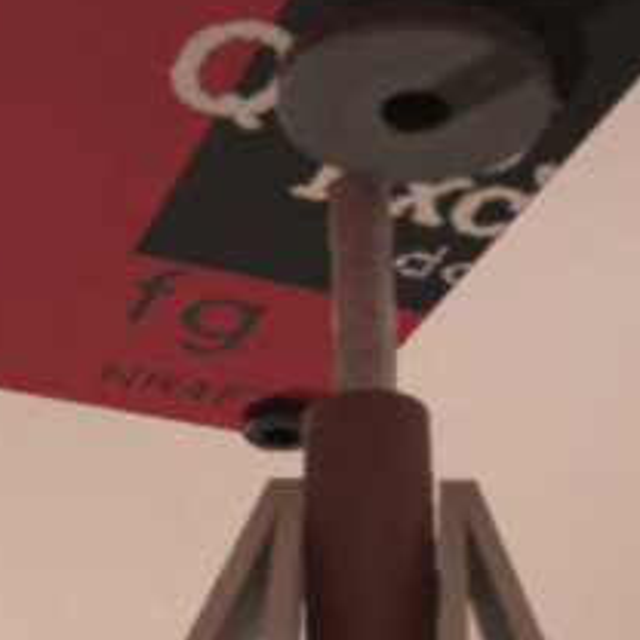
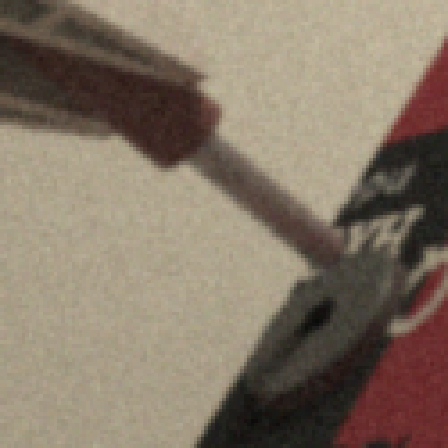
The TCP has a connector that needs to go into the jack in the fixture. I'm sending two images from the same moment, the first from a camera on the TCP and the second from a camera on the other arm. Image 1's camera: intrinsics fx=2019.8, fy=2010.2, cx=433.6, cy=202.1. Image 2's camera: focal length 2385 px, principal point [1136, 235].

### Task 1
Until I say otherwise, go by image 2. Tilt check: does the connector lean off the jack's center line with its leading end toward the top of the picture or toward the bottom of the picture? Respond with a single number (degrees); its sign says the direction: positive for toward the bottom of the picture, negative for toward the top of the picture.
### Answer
-1
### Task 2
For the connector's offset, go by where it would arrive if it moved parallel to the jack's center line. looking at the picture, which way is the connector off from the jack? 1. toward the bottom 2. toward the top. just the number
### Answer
2
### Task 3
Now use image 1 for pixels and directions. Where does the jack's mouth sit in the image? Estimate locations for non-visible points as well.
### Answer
[415, 110]
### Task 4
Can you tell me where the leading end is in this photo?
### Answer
[360, 179]
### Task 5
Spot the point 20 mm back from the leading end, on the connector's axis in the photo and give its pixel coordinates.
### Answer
[367, 447]
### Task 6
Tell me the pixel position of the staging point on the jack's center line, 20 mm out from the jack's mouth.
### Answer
[419, 377]
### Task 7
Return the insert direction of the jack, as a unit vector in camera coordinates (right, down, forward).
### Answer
[-0.02, -0.84, 0.55]
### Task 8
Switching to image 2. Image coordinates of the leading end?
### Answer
[333, 257]
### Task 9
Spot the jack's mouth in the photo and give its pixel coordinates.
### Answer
[317, 318]
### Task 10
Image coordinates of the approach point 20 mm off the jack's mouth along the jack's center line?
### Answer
[160, 185]
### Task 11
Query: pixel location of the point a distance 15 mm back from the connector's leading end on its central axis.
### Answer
[215, 158]
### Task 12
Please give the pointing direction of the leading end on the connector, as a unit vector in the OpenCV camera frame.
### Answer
[0.55, 0.62, 0.56]
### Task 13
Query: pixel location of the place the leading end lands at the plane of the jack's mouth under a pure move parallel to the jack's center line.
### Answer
[353, 274]
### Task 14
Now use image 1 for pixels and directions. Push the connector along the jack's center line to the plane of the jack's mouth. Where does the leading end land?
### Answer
[360, 146]
